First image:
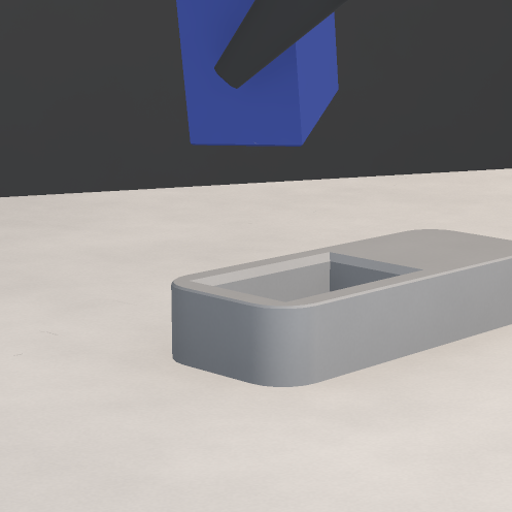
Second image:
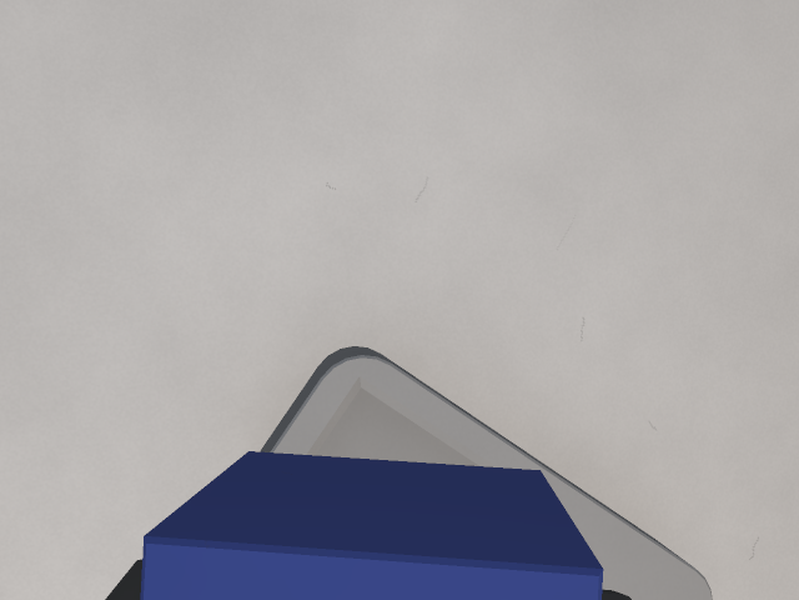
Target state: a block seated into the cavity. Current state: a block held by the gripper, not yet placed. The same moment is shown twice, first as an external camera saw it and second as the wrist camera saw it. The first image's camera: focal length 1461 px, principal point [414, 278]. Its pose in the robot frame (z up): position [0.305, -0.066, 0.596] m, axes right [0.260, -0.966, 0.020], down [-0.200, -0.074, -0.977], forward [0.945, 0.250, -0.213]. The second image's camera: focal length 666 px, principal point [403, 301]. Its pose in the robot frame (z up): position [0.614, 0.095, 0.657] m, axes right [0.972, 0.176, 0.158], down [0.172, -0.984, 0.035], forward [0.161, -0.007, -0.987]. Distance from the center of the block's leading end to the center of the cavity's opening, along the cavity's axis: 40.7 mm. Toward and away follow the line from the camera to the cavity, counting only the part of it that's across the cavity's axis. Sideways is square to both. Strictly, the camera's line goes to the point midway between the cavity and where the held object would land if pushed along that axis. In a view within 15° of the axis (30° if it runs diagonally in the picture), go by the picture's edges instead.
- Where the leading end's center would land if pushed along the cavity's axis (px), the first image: [268, 283]
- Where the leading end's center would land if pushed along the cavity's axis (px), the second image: [362, 469]

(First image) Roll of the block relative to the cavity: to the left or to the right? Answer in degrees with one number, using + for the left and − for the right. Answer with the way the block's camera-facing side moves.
-31

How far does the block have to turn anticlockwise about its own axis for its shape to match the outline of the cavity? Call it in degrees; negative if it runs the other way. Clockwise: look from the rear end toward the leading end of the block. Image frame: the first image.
-31
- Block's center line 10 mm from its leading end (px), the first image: [265, 76]

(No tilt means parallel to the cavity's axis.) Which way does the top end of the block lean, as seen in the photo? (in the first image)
Left

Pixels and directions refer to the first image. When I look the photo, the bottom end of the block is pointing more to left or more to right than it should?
right

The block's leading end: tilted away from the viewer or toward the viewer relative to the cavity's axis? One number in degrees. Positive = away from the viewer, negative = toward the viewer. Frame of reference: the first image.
11

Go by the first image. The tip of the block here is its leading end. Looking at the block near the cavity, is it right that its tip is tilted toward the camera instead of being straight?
No
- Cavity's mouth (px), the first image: [309, 275]
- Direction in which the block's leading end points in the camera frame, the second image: [0.04, 0.00, 1.00]
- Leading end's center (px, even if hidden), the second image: [388, 545]
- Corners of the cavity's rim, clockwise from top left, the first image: [200, 280], [330, 254], [412, 269], [285, 299]
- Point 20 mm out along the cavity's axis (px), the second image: [432, 542]

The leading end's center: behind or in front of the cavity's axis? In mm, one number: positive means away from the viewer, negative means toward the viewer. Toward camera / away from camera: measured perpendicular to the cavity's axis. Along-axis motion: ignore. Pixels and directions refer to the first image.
-9.5

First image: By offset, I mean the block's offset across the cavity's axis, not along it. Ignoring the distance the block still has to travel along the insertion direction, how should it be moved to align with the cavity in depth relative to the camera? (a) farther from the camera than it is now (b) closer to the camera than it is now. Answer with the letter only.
a
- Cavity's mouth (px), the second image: [413, 505]
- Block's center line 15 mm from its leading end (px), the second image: [380, 588]
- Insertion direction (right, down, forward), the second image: [-0.16, -0.04, 0.99]
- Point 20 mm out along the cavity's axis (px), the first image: [309, 196]

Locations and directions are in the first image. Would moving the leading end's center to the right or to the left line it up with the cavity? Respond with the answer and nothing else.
Right

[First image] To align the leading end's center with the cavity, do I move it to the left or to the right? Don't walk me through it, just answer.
Right
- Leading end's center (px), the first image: [268, 117]
